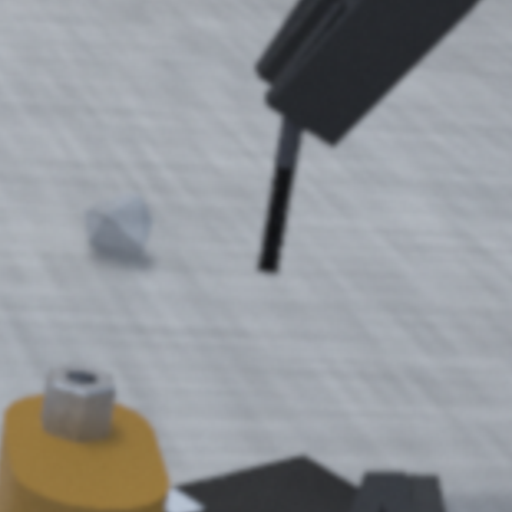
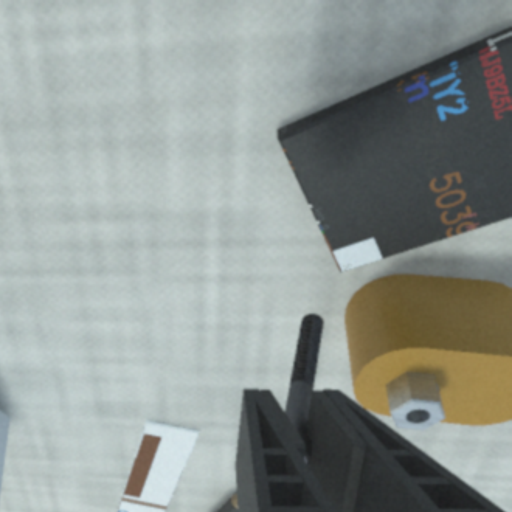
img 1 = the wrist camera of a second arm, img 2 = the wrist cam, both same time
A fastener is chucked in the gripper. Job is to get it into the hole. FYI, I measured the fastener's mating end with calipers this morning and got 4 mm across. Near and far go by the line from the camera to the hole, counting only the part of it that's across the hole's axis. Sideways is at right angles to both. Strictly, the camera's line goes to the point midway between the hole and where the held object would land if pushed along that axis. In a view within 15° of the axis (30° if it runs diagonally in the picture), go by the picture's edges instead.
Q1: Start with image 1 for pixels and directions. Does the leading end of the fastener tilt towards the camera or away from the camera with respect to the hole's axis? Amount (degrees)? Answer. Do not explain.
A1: 9.9° towards
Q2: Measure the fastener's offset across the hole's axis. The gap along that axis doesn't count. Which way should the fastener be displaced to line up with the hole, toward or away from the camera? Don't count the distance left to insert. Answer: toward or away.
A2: toward
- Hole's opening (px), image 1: [82, 377]
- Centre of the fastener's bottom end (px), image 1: [267, 271]
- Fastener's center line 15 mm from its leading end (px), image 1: [282, 182]
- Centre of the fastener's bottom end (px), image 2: [312, 321]
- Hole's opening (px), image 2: [417, 416]
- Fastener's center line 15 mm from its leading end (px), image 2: [303, 377]
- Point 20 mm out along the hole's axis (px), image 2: [432, 493]
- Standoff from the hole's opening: 0.008 m
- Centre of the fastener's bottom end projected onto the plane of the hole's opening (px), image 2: [310, 290]
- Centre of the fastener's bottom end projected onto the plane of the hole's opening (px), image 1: [258, 318]
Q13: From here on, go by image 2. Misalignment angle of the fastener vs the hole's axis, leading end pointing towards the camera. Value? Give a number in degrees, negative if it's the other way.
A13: -5.1
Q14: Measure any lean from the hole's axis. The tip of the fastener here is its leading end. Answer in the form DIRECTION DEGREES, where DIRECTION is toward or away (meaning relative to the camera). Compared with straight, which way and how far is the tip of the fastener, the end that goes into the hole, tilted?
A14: away 5.1
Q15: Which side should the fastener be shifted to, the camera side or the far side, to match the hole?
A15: The far side, 42 mm.
